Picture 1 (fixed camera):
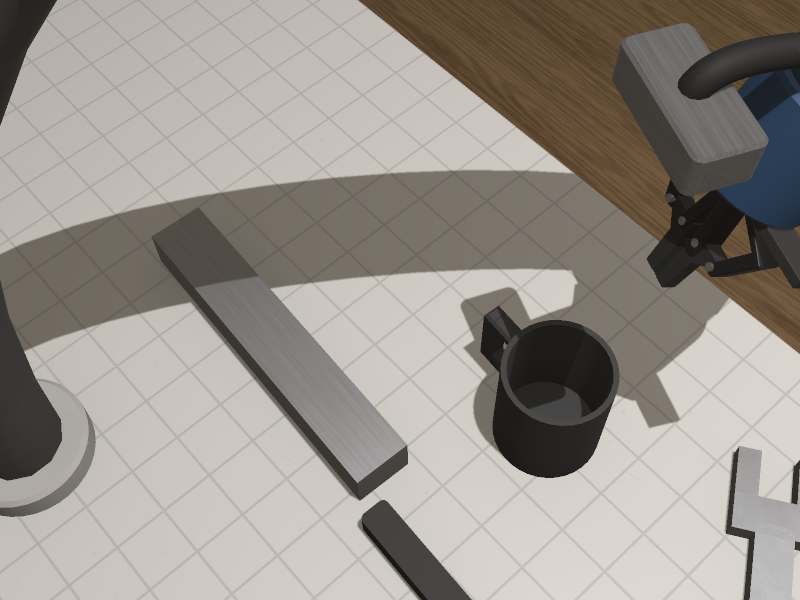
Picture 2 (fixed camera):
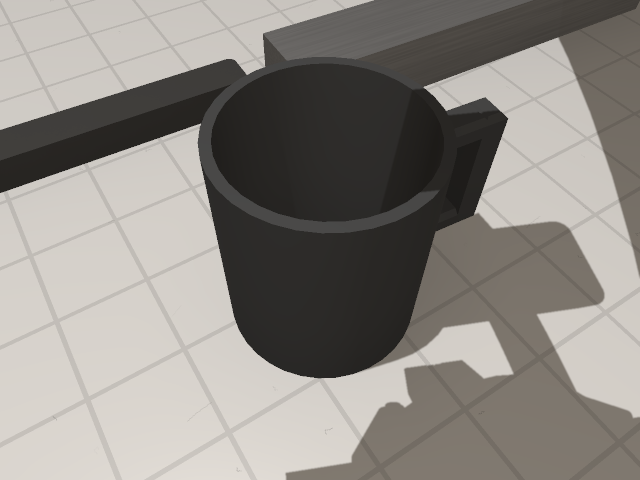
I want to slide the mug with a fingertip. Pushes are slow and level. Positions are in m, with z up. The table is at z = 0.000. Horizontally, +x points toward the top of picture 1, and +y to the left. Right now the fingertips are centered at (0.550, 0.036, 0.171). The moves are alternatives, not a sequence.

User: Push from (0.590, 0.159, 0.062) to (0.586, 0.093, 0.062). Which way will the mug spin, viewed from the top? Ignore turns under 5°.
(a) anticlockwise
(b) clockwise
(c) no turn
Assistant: b

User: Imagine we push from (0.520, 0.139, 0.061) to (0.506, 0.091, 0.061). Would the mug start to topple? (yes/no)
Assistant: no

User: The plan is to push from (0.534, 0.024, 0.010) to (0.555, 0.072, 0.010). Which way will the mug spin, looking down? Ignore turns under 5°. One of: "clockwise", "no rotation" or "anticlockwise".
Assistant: anticlockwise
